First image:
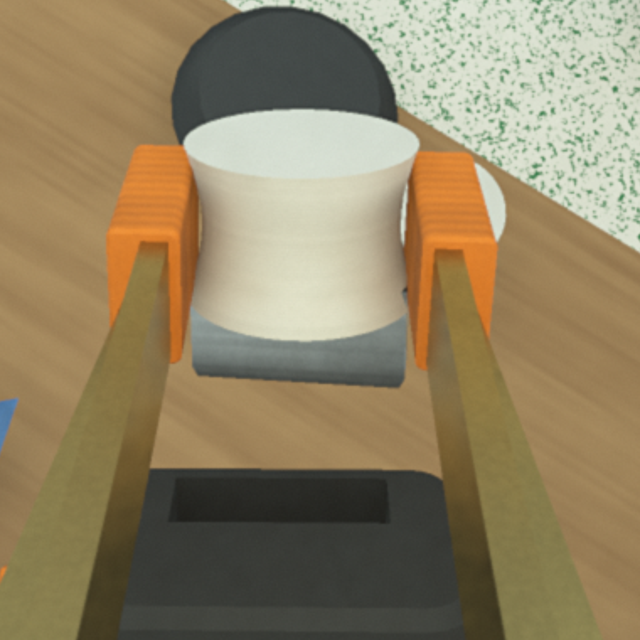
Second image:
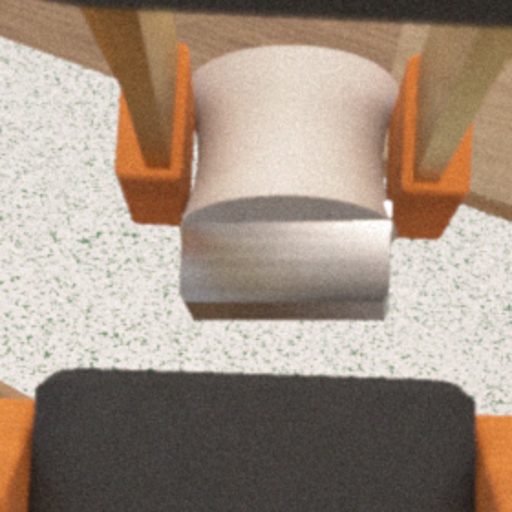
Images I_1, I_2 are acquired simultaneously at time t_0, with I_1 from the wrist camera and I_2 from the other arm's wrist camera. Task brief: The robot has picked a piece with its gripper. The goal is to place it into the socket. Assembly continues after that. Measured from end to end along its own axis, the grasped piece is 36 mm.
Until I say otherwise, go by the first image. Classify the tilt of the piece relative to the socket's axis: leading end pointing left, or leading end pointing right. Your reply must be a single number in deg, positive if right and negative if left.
-0.1

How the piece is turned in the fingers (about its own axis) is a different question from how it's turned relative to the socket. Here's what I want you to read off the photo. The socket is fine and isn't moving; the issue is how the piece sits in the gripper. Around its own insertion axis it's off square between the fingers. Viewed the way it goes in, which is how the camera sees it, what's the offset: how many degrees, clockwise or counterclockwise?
6.4 degrees clockwise

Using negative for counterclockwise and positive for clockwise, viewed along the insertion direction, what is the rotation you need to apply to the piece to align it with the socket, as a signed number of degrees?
-6.3°

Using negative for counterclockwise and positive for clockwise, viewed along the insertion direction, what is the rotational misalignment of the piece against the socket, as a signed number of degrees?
+6.3°

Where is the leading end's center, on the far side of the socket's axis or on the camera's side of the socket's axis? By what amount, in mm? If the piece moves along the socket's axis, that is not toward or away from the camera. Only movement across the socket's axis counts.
far side, 8.9 mm
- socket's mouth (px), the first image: (280, 499)
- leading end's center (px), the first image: (301, 366)
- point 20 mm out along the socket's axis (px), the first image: (278, 379)
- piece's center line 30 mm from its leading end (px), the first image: (301, 177)
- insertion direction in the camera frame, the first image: [0.01, 0.95, 0.31]
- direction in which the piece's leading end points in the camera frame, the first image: [0.00, 0.96, 0.29]
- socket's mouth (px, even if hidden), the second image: (261, 410)
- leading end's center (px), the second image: (285, 311)
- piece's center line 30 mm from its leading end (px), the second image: (290, 127)
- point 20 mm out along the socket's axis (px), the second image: (266, 275)
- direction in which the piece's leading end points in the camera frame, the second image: [-0.04, 0.97, -0.22]
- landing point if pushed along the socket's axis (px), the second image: (282, 422)
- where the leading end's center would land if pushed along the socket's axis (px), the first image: (301, 465)
